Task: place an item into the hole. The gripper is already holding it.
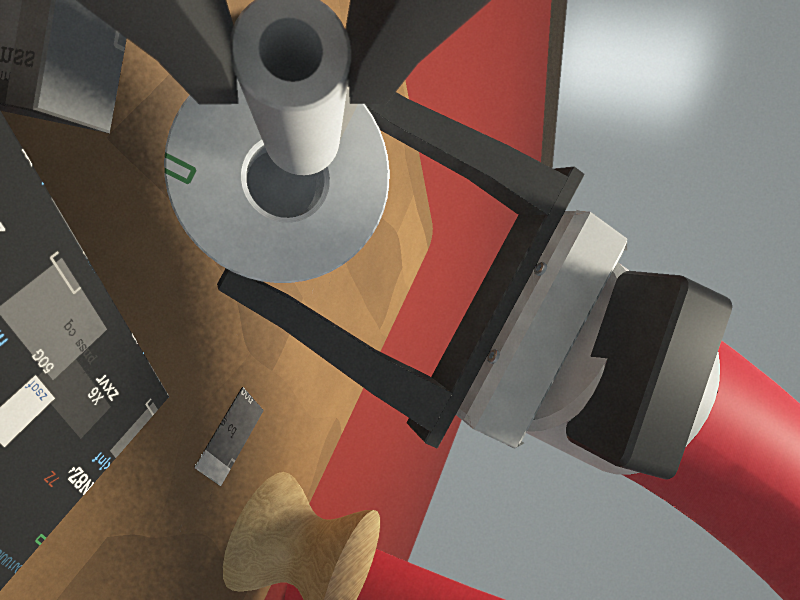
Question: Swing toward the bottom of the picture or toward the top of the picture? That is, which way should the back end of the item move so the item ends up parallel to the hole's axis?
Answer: Down
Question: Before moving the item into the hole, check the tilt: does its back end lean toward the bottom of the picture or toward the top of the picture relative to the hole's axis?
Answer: Up
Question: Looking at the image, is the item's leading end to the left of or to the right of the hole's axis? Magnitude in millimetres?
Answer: 4.4 mm right
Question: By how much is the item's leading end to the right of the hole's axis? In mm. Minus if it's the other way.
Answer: 4.4
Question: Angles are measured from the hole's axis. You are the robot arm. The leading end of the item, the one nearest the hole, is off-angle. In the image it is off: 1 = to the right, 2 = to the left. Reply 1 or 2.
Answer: 1
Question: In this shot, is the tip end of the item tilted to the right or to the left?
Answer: It's tilted to the right.
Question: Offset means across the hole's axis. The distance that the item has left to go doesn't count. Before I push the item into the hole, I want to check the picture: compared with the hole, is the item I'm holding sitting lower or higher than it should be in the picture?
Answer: higher
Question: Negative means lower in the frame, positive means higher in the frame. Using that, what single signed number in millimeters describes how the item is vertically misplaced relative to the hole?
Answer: +11.0 mm
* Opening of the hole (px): (286, 178)
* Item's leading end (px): (301, 137)
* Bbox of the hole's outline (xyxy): [246, 139, 324, 217]
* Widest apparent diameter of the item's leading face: 77 px
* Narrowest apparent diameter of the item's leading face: 74 px
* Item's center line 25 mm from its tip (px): (298, 111)
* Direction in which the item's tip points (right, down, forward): [-0.14, -0.03, 0.99]
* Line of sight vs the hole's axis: 6°
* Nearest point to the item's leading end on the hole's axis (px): (287, 177)
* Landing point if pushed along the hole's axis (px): (300, 139)
